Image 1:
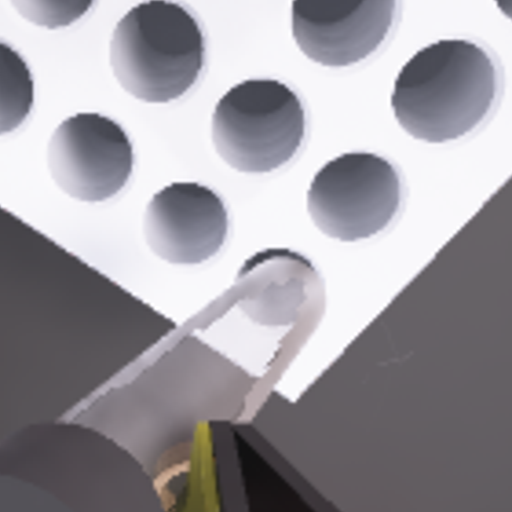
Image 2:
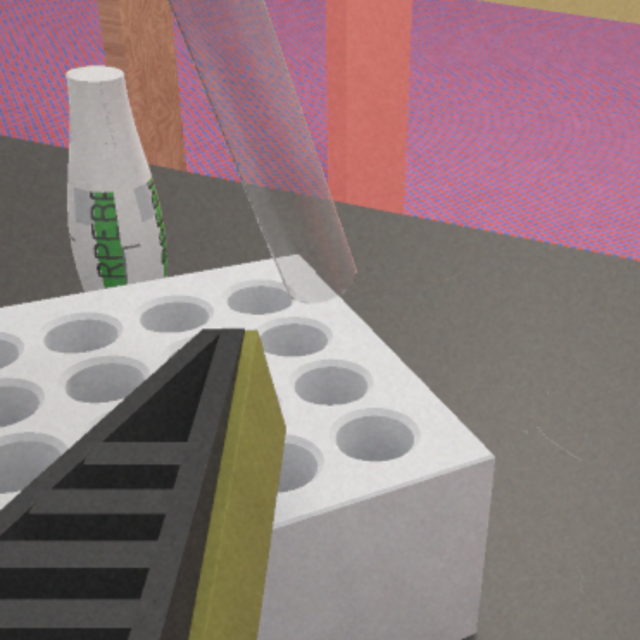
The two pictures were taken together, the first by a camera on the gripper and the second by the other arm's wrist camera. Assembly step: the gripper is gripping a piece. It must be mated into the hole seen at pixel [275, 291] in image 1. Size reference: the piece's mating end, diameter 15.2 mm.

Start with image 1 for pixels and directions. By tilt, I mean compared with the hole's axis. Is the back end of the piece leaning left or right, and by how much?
Left, 12°
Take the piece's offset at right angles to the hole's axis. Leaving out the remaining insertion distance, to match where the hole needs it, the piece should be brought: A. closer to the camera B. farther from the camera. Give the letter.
B
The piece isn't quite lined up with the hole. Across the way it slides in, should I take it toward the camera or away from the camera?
away
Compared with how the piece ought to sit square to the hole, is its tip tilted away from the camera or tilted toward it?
Away from the camera
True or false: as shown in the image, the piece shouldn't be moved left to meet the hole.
False
